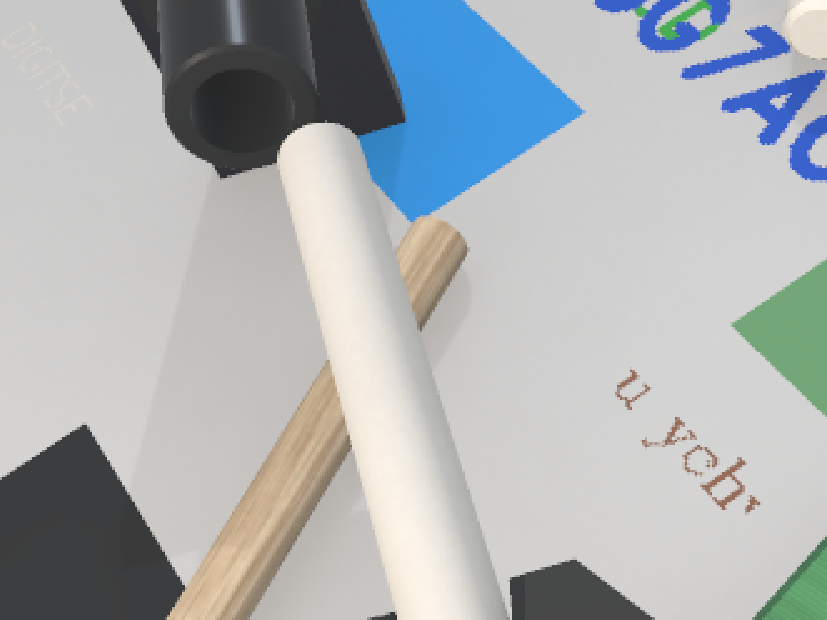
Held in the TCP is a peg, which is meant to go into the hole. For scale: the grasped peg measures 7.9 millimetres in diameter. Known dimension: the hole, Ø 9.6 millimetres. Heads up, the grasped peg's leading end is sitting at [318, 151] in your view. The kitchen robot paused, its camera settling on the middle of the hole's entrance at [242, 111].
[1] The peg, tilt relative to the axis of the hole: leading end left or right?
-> left
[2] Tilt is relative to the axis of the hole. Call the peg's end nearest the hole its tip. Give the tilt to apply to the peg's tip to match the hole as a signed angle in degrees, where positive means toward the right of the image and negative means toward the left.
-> +5°
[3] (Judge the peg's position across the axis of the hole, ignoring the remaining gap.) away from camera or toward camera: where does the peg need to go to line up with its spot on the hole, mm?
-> toward camera, 1.1 mm
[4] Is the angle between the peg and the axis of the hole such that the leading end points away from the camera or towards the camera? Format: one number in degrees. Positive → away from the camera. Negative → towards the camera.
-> +2
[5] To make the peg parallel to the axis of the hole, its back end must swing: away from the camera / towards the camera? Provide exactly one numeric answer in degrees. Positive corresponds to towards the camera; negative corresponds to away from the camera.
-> -2
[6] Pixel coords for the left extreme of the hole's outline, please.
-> [190, 115]
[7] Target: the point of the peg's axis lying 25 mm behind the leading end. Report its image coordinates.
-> [375, 349]
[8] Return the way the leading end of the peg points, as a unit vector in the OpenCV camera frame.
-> [-0.26, -0.82, 0.51]
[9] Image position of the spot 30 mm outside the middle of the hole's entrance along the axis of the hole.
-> [267, 358]
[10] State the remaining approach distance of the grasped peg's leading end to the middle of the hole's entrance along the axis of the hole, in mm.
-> 4.8 mm
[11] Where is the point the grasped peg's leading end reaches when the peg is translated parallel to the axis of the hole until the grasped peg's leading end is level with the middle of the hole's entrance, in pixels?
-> [313, 116]
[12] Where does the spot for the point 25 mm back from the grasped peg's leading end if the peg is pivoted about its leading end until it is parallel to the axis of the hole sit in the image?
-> [347, 358]
